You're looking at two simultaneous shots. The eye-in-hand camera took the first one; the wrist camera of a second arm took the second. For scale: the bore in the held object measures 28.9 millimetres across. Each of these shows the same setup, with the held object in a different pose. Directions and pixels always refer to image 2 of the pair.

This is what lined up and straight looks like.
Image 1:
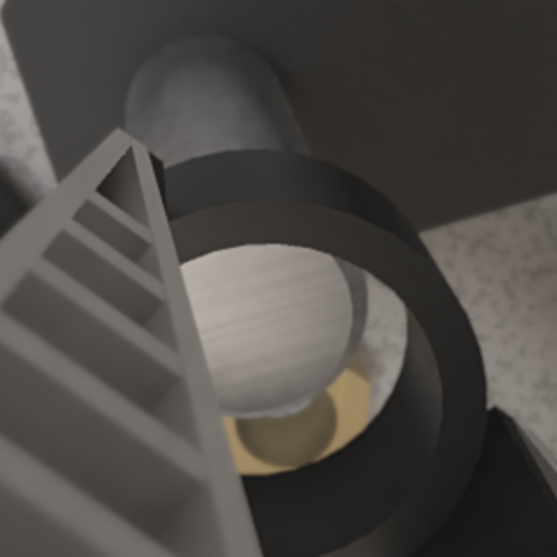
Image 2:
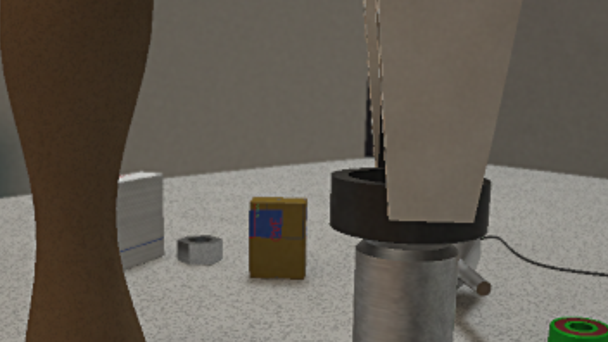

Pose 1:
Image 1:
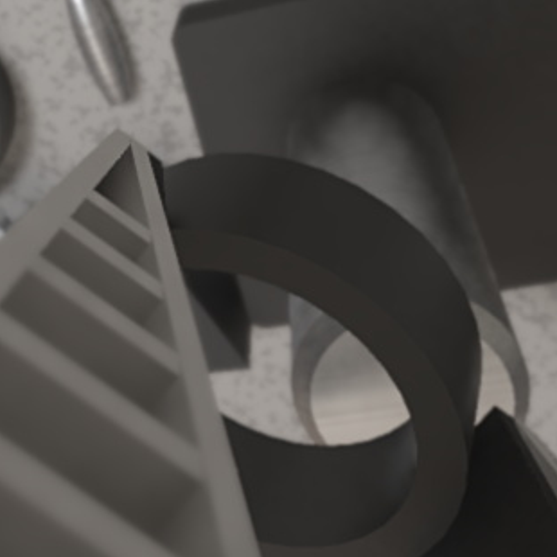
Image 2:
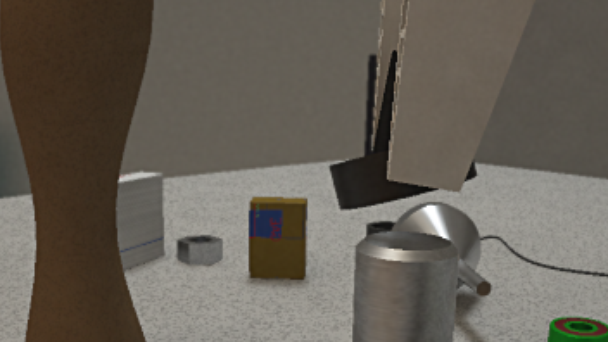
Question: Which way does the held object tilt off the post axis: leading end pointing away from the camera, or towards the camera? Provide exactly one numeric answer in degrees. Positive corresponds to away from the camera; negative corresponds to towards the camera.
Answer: -4
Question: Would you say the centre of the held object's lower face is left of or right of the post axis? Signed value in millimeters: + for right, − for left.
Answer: -0.4
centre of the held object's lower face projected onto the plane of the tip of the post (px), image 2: (407, 224)

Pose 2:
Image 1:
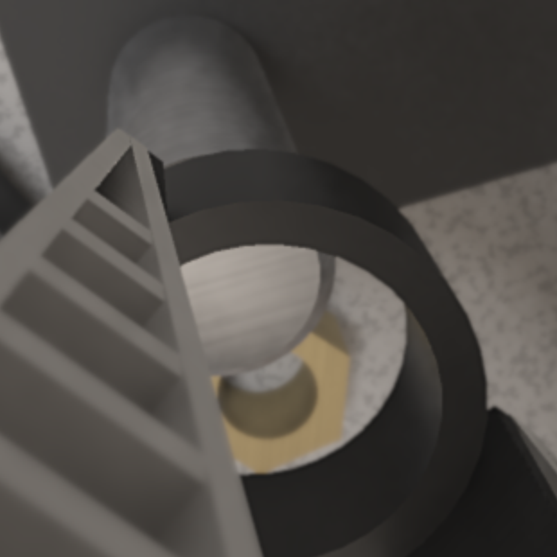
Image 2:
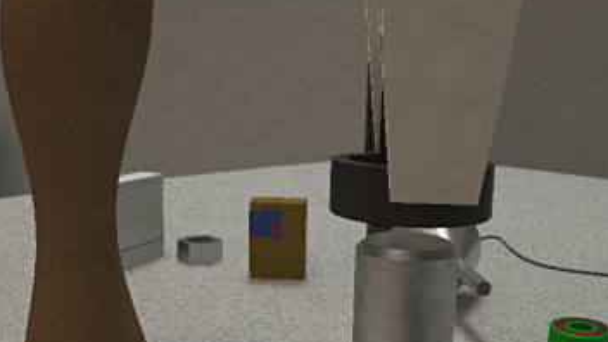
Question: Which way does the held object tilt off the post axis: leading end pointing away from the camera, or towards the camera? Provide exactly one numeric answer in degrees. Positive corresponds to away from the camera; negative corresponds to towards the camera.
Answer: 0
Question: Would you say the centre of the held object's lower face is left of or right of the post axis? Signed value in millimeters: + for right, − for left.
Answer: 0.2
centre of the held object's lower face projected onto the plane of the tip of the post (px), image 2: (408, 243)

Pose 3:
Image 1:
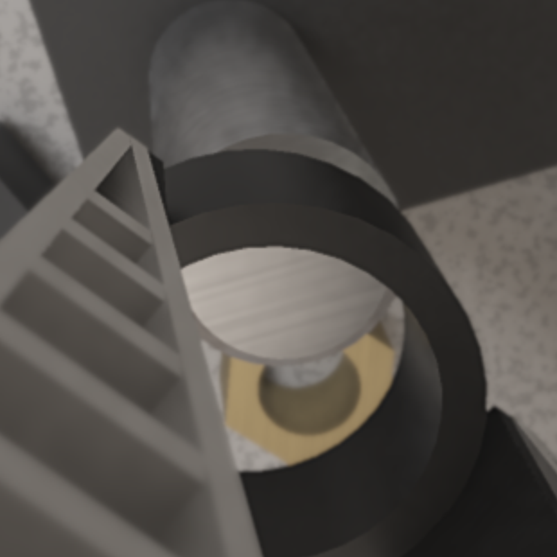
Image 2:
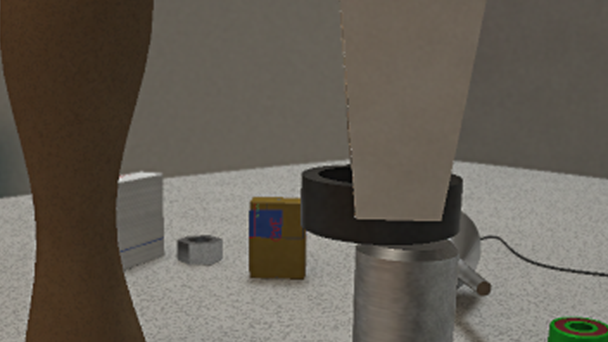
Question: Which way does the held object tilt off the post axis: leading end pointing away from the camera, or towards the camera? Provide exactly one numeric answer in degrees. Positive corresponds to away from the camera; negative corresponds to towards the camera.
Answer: 2
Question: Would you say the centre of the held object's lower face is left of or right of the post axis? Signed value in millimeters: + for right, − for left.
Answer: -6.5
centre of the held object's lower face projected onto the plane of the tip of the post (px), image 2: (379, 240)

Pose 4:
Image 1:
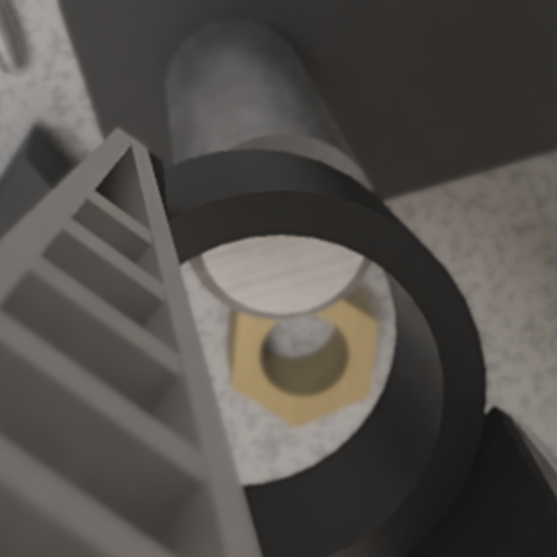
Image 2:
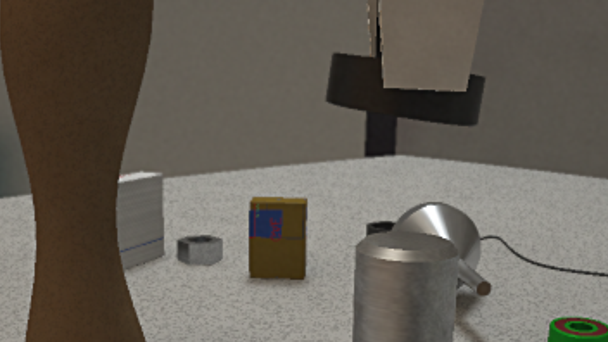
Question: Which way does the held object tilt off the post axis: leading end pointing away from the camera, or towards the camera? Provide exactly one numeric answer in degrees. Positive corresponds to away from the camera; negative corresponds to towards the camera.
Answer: 2
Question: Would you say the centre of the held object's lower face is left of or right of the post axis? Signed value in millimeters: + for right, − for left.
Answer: -3.0
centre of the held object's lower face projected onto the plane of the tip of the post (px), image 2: (395, 233)
